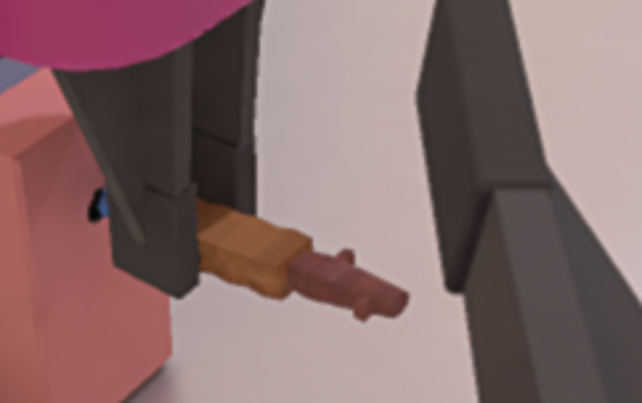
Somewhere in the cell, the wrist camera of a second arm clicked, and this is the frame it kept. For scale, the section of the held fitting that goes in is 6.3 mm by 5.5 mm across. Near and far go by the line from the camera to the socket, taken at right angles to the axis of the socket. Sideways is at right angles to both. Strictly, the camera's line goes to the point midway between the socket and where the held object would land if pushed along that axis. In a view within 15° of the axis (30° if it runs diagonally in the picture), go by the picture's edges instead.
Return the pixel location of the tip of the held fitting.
(110, 203)

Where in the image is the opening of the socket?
(99, 206)

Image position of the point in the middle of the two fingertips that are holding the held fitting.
(186, 250)

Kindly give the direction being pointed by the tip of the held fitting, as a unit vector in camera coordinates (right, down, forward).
[-0.72, -0.18, 0.68]

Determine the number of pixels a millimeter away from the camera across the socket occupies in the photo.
3.0

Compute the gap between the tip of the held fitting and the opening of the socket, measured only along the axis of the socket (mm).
2.7

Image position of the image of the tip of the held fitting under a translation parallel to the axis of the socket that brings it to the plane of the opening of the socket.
(99, 198)

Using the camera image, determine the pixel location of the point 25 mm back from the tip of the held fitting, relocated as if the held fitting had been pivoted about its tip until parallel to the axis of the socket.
(215, 255)

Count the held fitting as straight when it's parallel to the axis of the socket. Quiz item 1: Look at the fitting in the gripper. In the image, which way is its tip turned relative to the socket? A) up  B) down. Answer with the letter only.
B

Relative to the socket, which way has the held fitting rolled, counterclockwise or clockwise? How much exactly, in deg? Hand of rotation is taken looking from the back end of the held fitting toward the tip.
Hard to tell from this view: probably between 10 degrees clockwise and 23 degrees counterclockwise. I'd look again from closer, or from another side.

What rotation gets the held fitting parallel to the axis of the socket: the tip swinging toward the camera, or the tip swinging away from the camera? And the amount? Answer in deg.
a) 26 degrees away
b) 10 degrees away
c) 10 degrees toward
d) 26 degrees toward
c

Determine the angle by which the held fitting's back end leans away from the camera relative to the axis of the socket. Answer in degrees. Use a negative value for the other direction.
-10

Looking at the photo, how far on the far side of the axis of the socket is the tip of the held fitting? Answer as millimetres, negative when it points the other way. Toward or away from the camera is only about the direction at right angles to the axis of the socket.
-1.2
